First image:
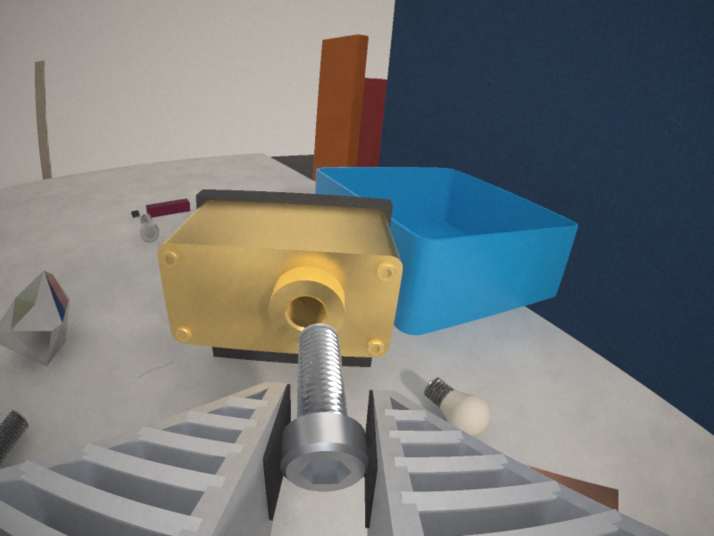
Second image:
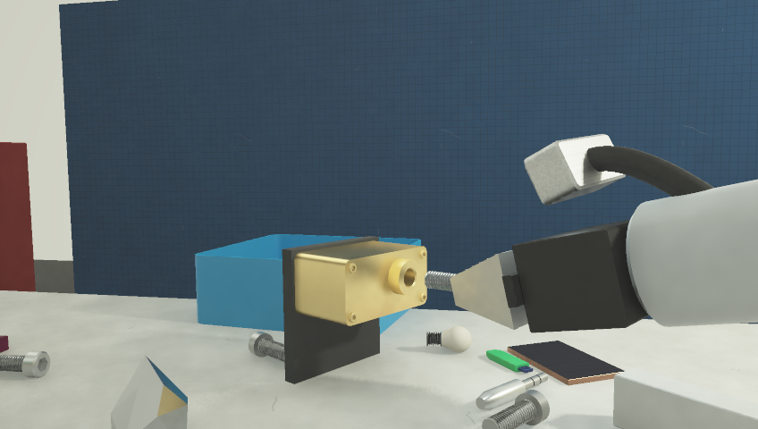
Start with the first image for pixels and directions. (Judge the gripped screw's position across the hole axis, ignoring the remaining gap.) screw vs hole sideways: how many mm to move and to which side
4.5 mm, left

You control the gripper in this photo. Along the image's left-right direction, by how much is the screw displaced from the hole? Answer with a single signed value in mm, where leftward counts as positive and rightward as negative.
-4.5 mm

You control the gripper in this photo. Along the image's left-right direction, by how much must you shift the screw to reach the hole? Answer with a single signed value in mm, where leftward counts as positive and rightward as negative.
+4.5 mm

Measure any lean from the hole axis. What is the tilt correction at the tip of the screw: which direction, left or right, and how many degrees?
Right, 3.5°
